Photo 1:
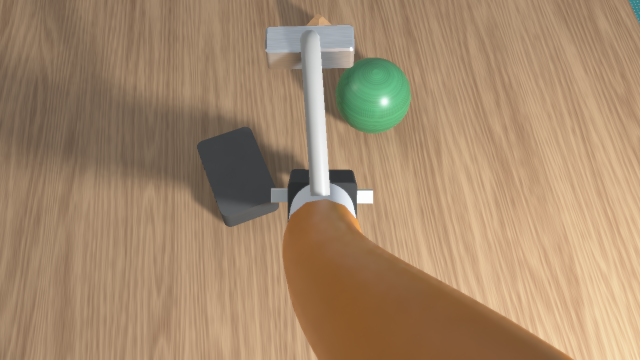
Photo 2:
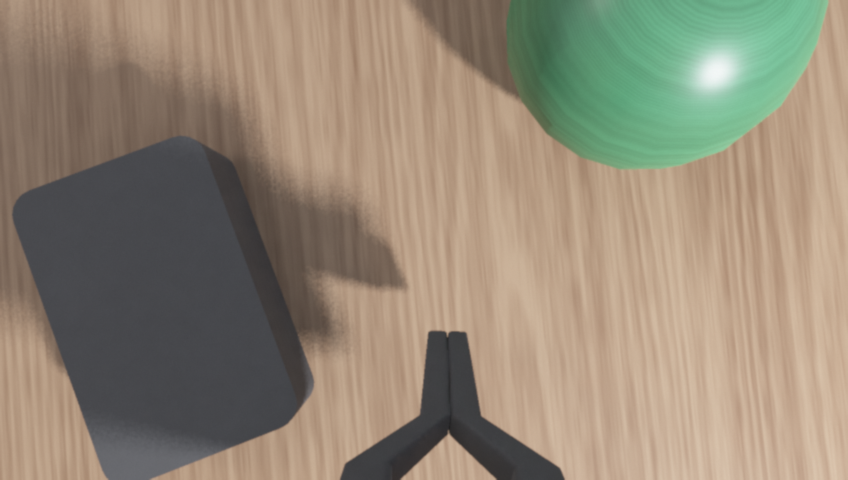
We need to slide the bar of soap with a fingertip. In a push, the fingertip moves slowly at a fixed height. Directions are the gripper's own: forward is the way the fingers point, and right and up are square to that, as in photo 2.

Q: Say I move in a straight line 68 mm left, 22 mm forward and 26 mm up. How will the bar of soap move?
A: It slides, and turns counterclockwise by about 20° (seen from above).

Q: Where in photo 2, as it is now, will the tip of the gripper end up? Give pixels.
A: (208, 214)

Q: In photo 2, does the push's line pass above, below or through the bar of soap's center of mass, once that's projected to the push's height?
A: Above it

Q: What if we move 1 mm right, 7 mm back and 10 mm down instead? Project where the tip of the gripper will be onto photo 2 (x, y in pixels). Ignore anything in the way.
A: (449, 386)

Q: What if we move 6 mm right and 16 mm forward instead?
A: (463, 304)
